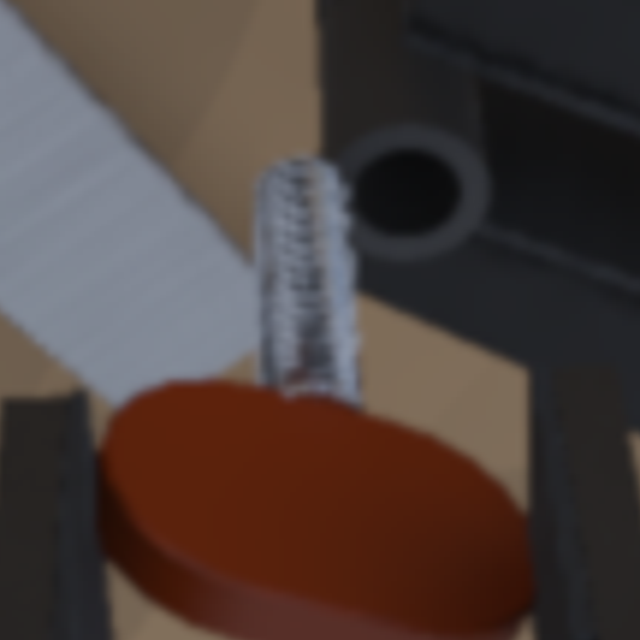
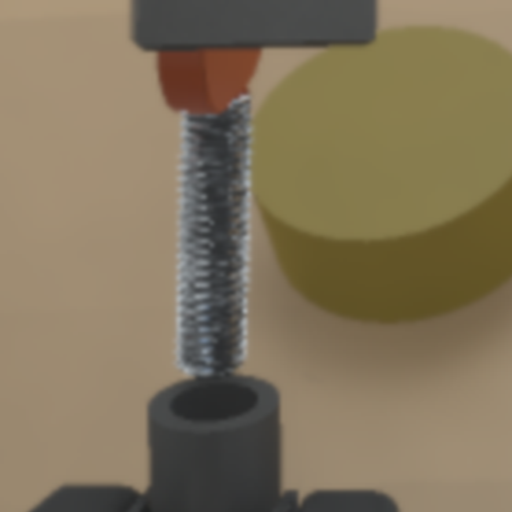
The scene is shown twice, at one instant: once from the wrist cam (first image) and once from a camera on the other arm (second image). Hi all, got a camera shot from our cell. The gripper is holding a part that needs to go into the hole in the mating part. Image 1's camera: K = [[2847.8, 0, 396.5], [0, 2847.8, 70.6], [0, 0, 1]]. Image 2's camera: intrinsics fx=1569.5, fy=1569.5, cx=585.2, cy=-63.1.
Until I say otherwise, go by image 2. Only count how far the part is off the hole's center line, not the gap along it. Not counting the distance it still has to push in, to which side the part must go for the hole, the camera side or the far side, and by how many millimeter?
To the camera side, 6.9 mm.

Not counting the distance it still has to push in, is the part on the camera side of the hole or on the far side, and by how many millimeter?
On the far side, 6.9 mm.

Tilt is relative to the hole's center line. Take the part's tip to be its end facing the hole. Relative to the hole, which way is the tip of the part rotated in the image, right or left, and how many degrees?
Left, 2.4 degrees

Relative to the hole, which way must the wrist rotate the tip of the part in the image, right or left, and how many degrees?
Right, 2.4 degrees

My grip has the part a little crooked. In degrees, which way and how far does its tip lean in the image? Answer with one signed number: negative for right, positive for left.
2.4°
